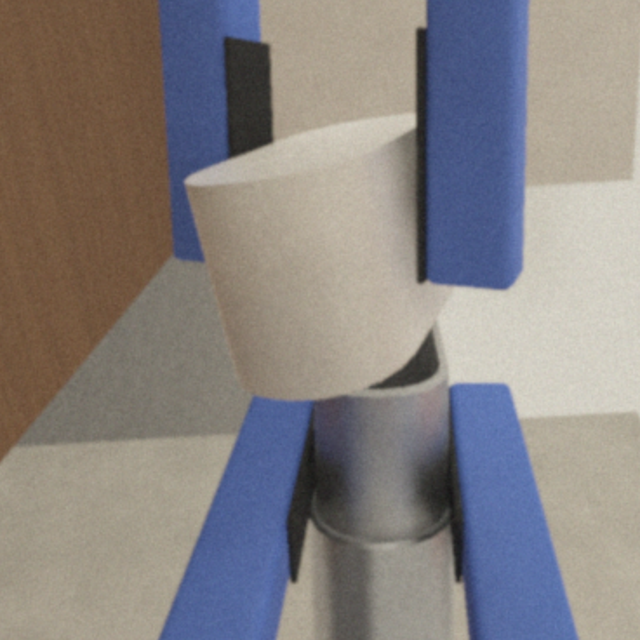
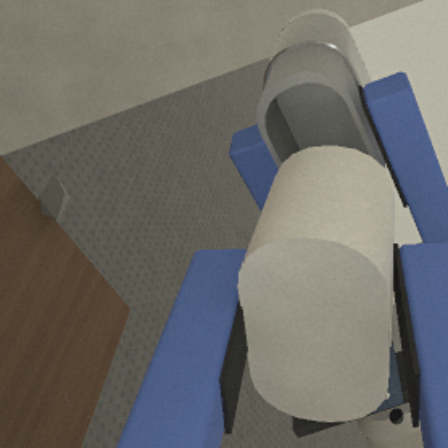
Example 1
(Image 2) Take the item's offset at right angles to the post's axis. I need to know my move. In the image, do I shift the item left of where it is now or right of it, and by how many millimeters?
Left of it, 3.2 mm
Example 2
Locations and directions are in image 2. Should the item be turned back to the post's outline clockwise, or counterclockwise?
counterclockwise
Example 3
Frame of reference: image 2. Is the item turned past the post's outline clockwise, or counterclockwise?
clockwise
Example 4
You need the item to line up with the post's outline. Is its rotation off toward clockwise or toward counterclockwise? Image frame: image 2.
It's off toward clockwise.
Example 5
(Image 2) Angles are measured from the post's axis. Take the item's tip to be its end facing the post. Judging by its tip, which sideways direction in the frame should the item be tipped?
Left
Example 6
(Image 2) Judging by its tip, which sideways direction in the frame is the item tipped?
Right
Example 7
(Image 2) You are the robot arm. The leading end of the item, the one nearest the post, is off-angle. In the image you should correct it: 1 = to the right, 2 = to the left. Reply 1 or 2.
2
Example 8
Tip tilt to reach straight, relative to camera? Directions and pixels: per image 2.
9° away from the camera.
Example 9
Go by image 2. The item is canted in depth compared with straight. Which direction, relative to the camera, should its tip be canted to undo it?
Away from the camera
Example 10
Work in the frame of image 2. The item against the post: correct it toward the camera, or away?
toward the camera
